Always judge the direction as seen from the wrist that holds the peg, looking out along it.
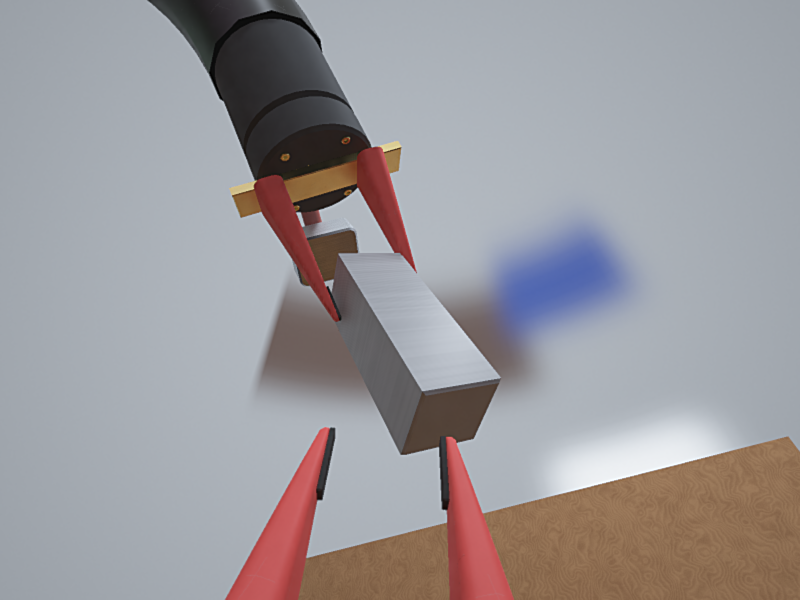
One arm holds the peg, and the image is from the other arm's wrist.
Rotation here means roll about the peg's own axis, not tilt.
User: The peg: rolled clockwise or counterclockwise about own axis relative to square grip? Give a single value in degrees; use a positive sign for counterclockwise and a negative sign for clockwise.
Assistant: 20.4
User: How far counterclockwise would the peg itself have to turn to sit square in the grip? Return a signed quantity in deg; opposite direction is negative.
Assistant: -20.4
